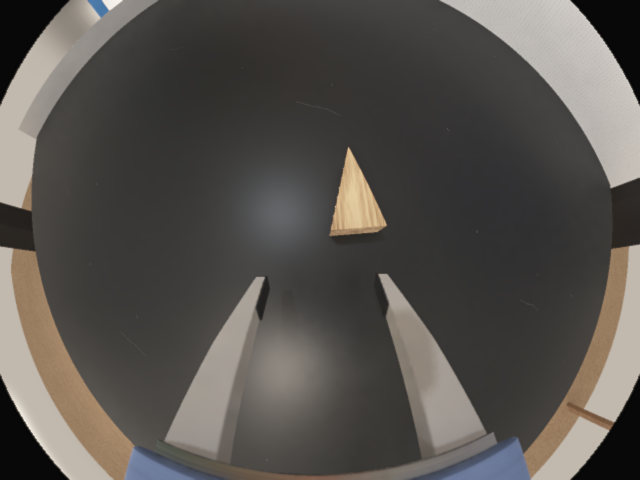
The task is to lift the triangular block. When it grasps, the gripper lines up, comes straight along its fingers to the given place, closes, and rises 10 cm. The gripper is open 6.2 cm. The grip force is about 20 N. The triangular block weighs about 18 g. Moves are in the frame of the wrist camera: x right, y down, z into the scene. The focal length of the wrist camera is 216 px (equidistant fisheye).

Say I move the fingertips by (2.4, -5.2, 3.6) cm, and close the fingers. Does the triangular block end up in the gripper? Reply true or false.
true
